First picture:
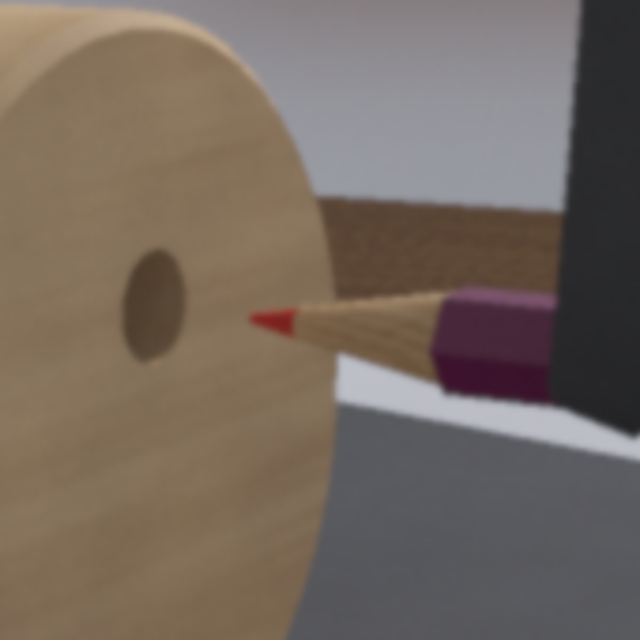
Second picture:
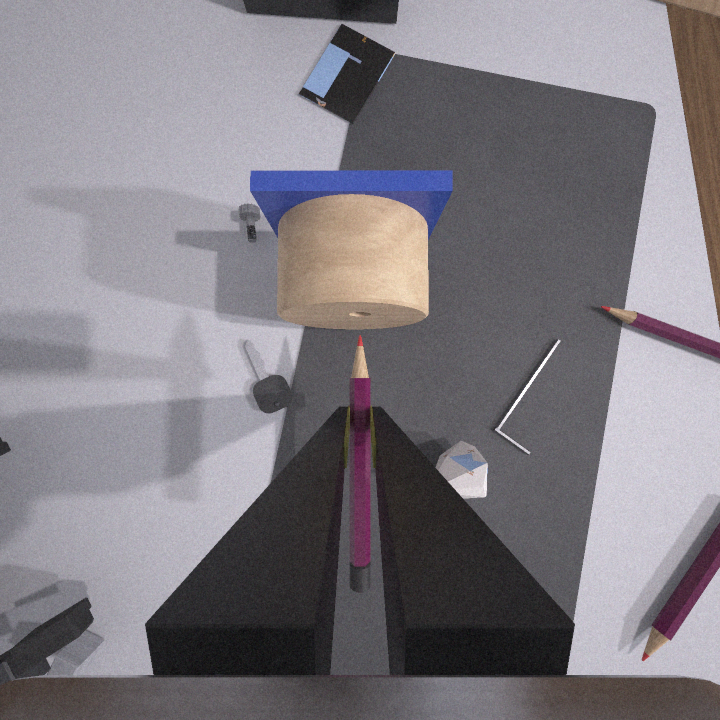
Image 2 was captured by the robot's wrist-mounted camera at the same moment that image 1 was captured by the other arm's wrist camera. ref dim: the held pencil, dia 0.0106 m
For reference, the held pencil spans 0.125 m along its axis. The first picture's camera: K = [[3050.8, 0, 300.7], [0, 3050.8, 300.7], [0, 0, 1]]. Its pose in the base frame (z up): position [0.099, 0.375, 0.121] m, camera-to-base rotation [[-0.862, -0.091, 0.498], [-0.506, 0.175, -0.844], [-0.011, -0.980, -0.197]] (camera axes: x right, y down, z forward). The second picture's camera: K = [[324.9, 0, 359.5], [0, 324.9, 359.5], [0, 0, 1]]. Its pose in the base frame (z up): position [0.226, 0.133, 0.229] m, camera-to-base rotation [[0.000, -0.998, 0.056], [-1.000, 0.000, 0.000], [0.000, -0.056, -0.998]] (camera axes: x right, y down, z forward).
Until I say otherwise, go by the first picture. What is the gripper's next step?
It's lined up and straight, so push it straight in.
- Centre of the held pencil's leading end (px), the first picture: [251, 318]
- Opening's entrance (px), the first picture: [154, 307]
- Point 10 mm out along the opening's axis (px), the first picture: [242, 317]
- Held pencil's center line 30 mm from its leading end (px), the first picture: [536, 350]
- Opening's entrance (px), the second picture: [360, 314]
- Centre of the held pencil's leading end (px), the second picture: [359, 335]
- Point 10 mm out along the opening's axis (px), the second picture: [360, 333]
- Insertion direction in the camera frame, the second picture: [0.00, -1.00, 0.06]
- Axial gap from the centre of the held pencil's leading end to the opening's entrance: 11 mm
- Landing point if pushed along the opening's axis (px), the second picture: [359, 314]
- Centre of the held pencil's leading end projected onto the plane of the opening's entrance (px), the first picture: [154, 308]
